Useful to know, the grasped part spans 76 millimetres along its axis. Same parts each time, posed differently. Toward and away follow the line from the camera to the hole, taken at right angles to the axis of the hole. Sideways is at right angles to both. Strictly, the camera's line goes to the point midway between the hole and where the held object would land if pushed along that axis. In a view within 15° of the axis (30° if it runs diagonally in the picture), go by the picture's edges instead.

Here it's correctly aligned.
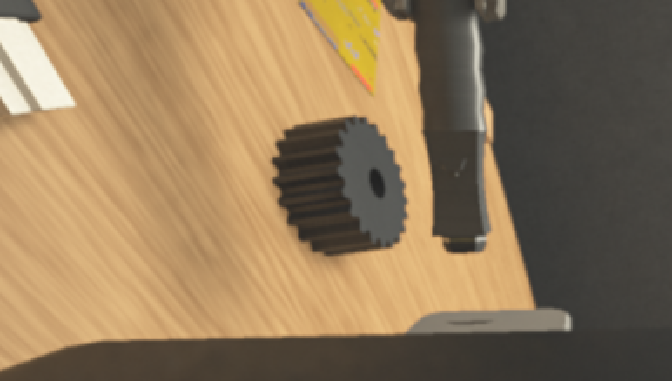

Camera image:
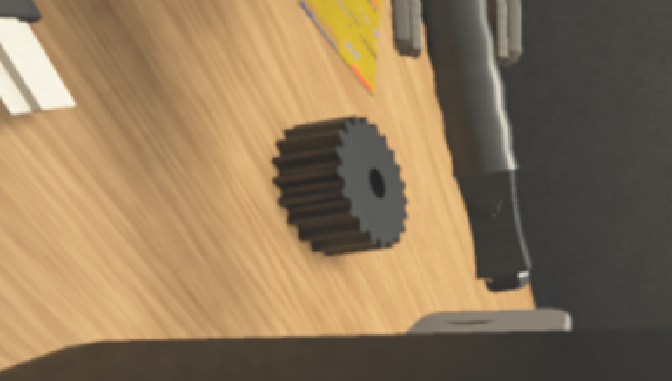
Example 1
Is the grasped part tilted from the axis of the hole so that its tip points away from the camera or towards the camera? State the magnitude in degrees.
0°
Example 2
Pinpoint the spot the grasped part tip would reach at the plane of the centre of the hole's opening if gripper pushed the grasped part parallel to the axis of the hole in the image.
[509, 323]

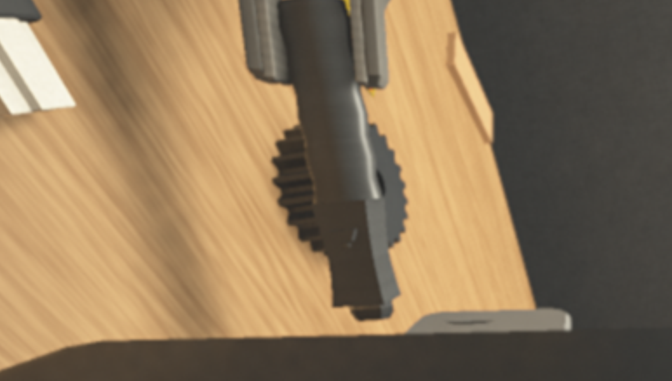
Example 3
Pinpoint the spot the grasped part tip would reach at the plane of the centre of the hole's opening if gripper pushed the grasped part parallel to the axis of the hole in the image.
[373, 332]

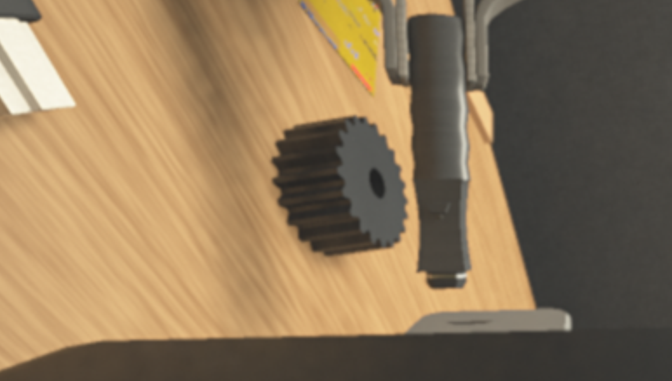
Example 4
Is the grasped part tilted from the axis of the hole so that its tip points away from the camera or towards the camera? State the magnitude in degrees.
8° towards
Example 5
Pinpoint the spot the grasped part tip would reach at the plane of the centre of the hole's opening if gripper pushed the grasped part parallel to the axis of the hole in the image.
[448, 313]

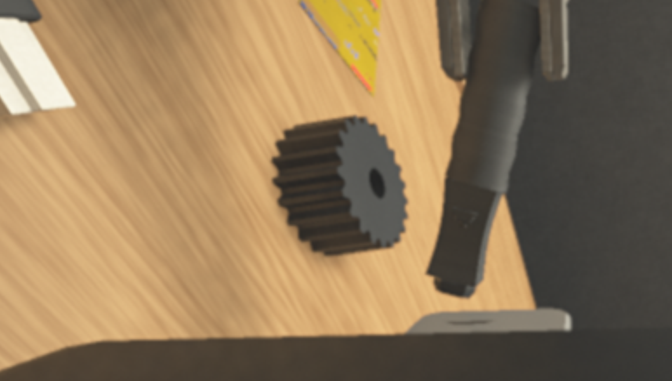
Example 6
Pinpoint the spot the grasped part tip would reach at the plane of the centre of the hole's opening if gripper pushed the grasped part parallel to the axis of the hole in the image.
[453, 321]

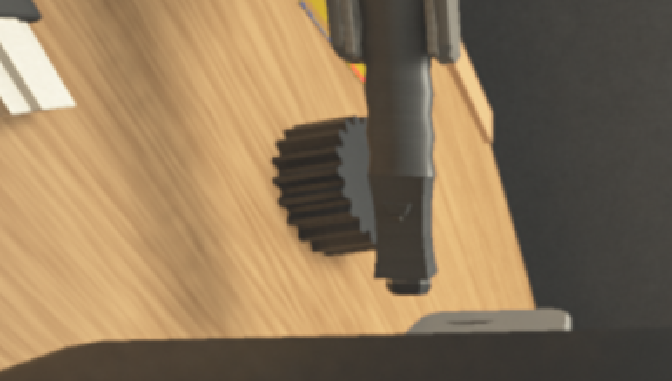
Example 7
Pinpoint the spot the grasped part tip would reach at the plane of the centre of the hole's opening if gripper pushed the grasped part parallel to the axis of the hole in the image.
[411, 327]

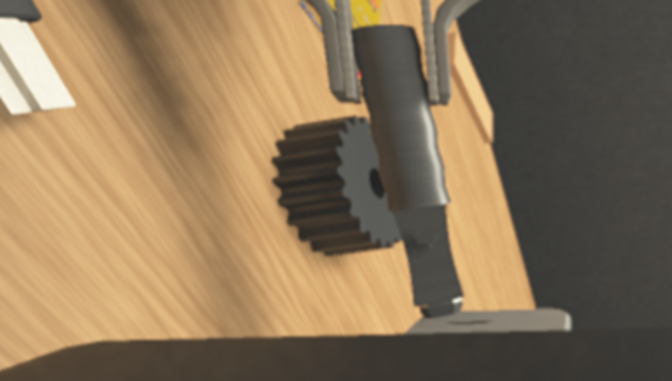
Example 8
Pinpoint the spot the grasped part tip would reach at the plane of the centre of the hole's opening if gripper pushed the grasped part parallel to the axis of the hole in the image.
[443, 318]

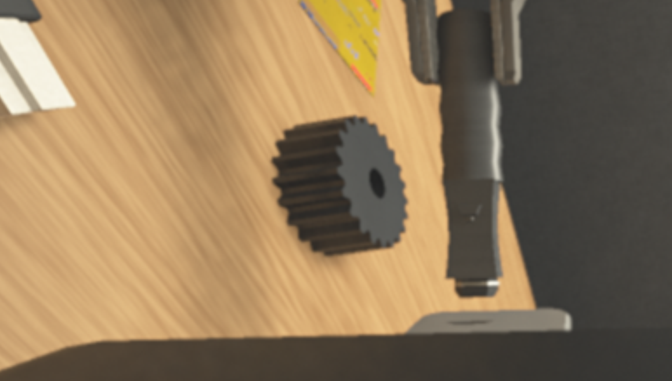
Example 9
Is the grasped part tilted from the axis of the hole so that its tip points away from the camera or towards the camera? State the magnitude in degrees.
12° towards
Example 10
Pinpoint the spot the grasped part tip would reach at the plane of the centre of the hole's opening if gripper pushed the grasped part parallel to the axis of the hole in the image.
[478, 324]
